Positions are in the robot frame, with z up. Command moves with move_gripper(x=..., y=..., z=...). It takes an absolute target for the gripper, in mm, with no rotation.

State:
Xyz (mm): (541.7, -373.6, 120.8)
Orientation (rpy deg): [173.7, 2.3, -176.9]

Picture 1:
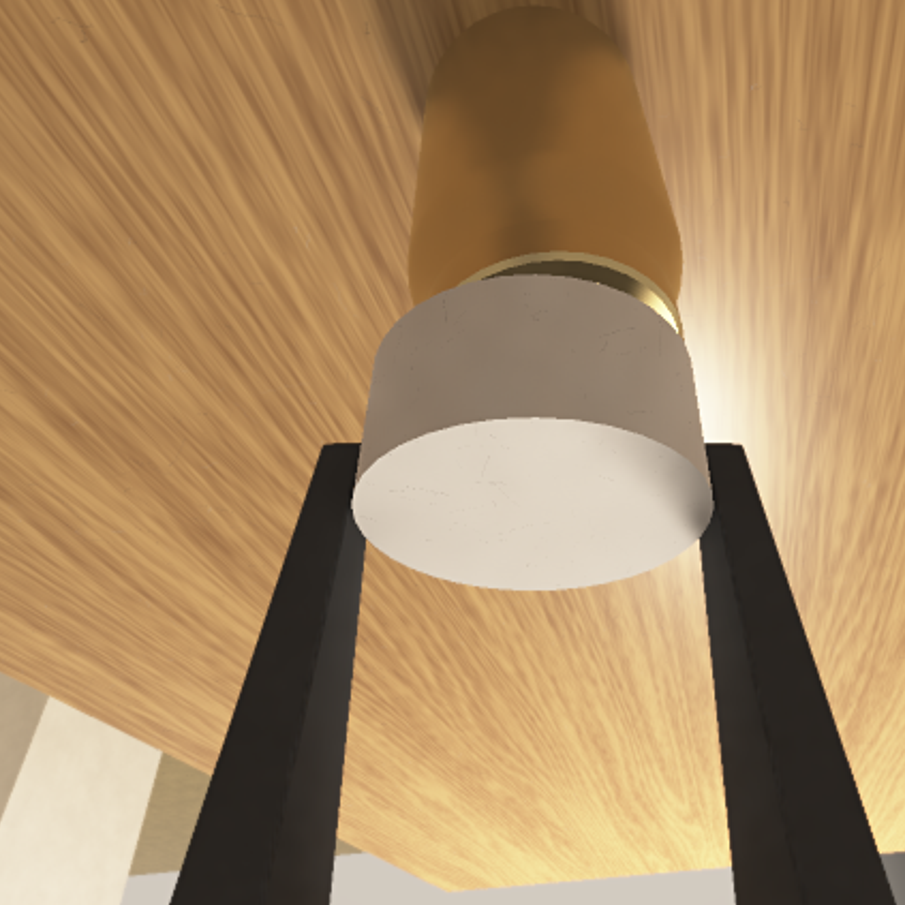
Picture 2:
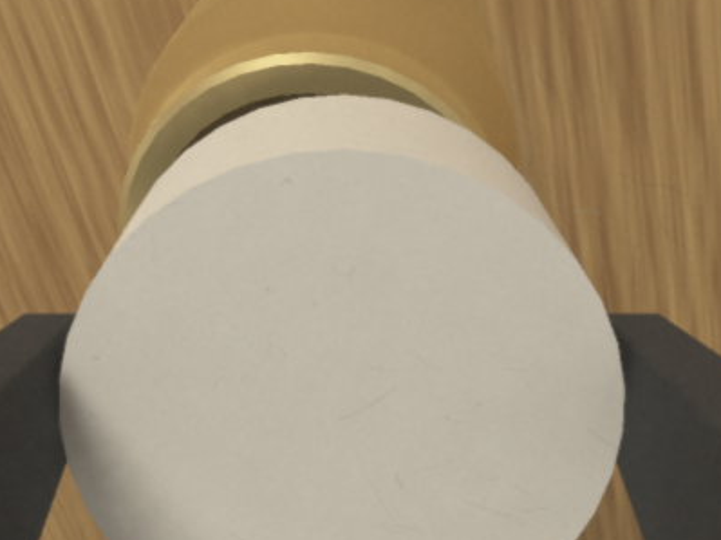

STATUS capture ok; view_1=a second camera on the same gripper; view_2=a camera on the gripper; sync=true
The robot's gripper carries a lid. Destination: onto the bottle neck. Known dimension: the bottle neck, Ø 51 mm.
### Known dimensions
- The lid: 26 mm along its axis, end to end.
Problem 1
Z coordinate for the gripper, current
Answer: 120.8 mm
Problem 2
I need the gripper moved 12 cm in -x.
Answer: move_gripper(x=421.7, y=-373.6, z=120.8)
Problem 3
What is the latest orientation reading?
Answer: [173.7, 2.3, -176.9]
